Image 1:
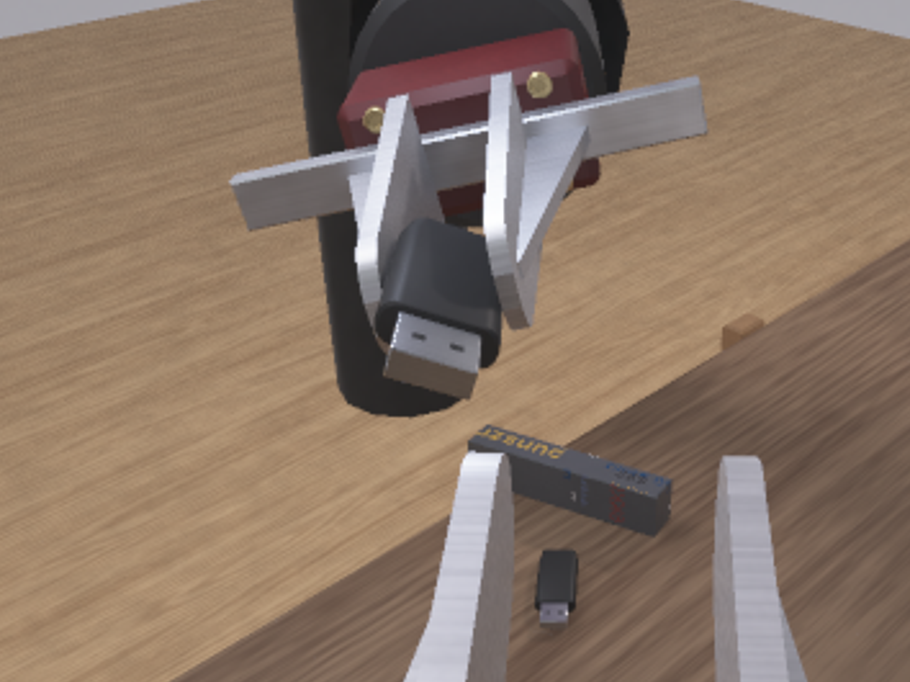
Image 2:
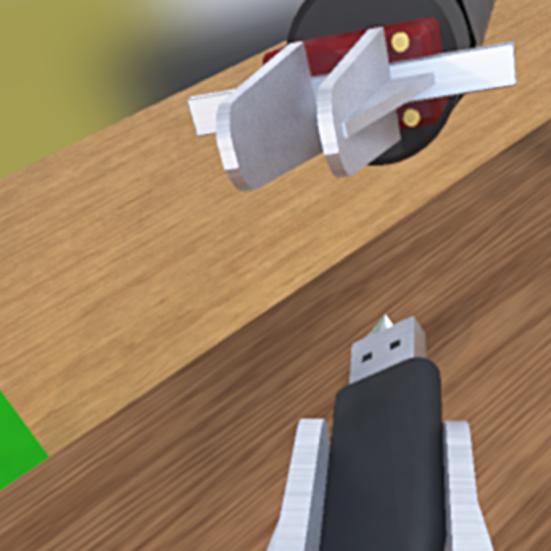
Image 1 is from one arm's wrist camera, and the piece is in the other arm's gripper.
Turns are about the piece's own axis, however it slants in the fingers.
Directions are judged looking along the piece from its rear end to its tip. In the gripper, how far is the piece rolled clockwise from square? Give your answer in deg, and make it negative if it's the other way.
-31
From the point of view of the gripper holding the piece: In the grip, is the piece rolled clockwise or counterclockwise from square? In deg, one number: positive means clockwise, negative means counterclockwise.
-31
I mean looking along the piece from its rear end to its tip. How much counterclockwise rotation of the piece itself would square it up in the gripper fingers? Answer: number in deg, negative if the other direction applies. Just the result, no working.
-31
